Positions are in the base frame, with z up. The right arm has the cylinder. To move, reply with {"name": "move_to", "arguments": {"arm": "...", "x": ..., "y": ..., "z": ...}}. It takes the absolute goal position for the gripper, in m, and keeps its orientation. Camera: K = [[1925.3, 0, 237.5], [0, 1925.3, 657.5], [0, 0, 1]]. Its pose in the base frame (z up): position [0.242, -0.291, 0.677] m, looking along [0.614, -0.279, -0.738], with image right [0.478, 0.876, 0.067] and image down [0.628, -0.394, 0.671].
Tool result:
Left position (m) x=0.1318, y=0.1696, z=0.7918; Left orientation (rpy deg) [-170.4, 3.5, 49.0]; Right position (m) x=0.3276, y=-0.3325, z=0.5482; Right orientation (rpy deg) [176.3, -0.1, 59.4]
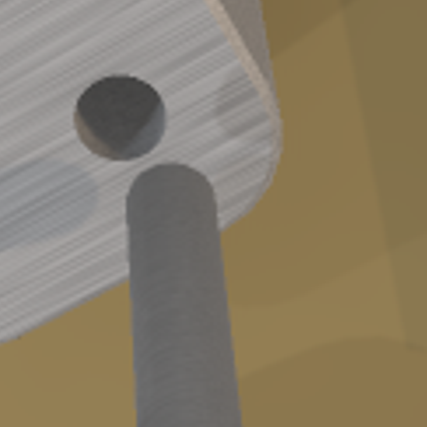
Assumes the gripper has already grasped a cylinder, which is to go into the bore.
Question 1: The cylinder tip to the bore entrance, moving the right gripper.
{"name": "move_to", "arguments": {"arm": "right", "x": 0.3205, "y": -0.3339, "z": 0.5418}}
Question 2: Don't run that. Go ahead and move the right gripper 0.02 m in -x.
{"name": "move_to", "arguments": {"arm": "right", "x": 0.3076, "y": -0.3325, "z": 0.5482}}
